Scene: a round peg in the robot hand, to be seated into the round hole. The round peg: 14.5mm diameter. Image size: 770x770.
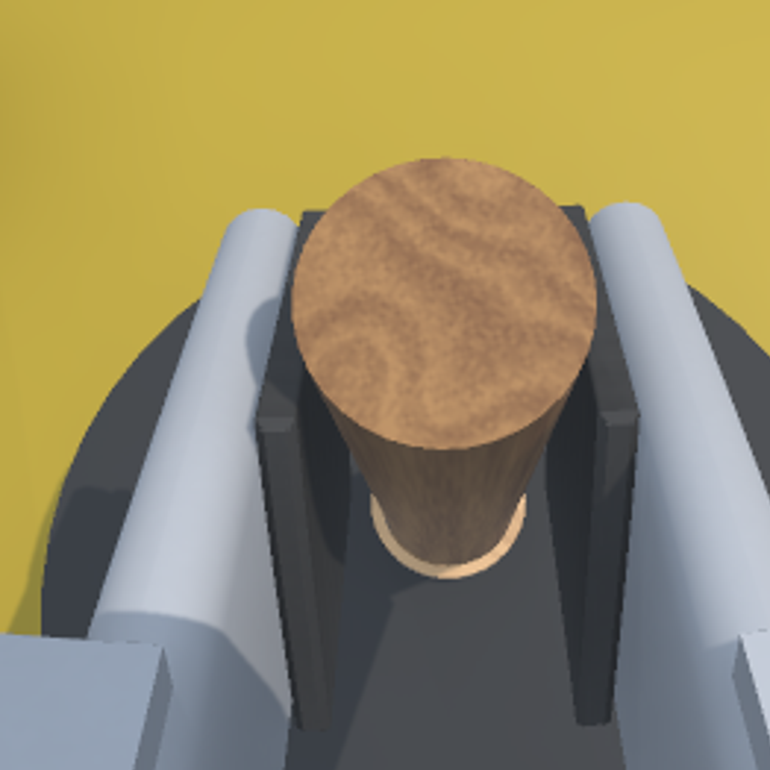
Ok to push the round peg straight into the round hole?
Yes. It's lined up and straight, so guide it straight in.
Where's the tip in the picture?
(449, 501)
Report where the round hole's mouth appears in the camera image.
(448, 501)
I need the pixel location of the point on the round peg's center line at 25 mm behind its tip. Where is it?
(448, 469)
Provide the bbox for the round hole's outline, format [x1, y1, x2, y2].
[382, 438, 513, 565]
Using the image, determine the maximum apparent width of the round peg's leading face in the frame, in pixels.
128
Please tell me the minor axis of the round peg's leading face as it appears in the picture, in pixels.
124
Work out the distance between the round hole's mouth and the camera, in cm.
13.7 cm
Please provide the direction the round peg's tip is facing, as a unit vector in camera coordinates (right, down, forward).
[0.00, 0.42, 0.91]
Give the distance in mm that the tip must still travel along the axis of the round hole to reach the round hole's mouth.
Unclear when looking along the axis: probably 0 to 12 mm. A look from the side would help.
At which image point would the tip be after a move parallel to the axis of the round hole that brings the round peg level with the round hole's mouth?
(449, 502)
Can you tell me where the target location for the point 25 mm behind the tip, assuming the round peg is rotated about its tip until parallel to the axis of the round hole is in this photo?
(448, 468)
